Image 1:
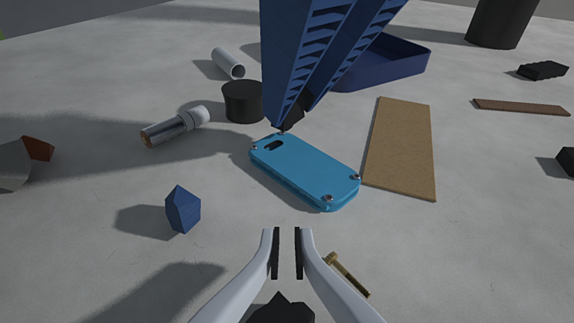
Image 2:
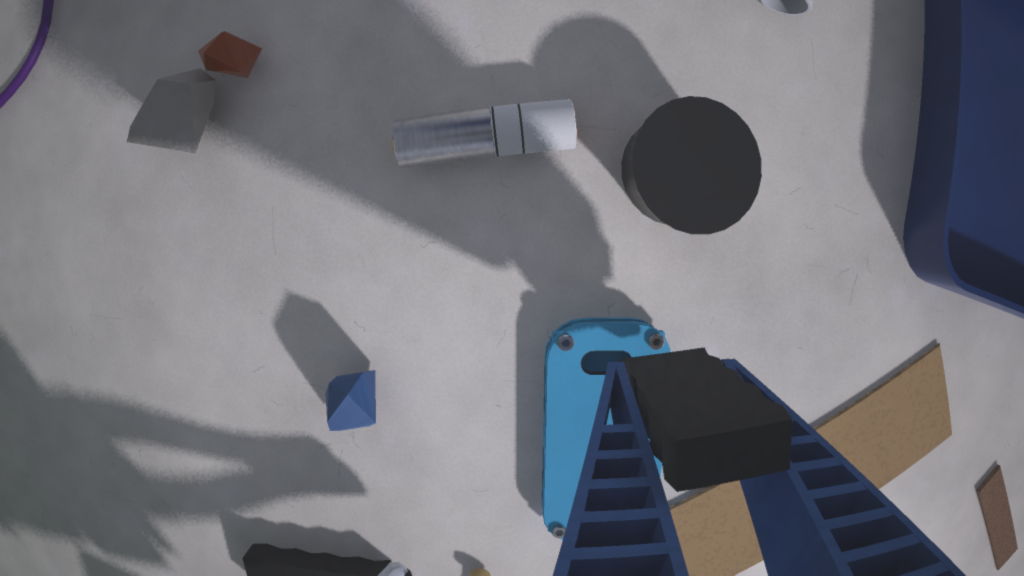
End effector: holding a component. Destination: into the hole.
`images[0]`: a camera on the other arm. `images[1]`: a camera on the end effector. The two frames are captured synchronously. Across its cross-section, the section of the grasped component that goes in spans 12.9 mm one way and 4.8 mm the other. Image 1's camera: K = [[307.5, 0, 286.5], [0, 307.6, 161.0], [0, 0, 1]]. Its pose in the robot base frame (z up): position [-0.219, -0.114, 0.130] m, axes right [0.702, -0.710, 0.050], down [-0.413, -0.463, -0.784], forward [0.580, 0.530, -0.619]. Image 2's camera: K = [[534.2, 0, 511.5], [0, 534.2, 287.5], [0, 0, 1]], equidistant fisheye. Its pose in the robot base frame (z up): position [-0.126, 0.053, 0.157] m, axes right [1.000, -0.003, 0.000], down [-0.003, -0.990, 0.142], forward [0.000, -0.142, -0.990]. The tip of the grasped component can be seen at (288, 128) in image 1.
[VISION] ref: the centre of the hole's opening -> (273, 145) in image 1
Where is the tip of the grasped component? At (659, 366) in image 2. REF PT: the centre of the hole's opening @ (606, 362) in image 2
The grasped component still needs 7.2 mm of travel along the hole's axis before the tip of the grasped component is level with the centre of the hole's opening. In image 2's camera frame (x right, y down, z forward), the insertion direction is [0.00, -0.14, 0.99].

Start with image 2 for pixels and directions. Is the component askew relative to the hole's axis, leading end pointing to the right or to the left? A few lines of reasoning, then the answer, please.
Leading end at (659, 366)
50 mm back along its center line: (715, 431)
If it were straight, that would be at (723, 437)
The difference has a component of 8.9 px to the left
At about 4.62 px/mm, that's 8.9 / 4.62 = 1.9 mm
Its tail end leans asin(1.9 / 50) = 2° that way, so its leading end points to the right
Final answer: right
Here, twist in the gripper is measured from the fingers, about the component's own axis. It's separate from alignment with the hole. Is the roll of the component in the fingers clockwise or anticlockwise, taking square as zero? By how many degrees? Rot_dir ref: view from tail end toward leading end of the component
anticlockwise, 7 degrees
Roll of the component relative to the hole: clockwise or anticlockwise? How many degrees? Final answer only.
anticlockwise, 7 degrees
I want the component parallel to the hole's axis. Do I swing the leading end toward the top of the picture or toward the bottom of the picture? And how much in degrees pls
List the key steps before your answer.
Leading end at (659, 366)
50 mm back along its center line: (715, 431)
If it were straight, that would be at (723, 437)
The difference has a component of 6.0 px toward the top of the picture
At about 4.65 px/mm, that's 6.0 / 4.65 = 1.3 mm
Its tail end leans asin(1.3 / 50) = 1° that way, so its leading end points toward the bottom of the picture
Final answer: up, 1 degree
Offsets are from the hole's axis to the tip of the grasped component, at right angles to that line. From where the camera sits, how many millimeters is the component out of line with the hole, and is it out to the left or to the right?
14.0 mm, to the right
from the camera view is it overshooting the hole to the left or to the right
to the right
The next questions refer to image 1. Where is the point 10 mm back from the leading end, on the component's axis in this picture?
(288, 116)
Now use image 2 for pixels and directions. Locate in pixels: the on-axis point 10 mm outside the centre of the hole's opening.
(612, 372)
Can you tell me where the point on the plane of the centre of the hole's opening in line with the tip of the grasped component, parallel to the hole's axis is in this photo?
(652, 359)
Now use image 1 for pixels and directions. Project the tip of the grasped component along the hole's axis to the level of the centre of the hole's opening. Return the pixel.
(287, 137)
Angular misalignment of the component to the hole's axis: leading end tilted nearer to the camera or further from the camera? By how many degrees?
further, 1 degree
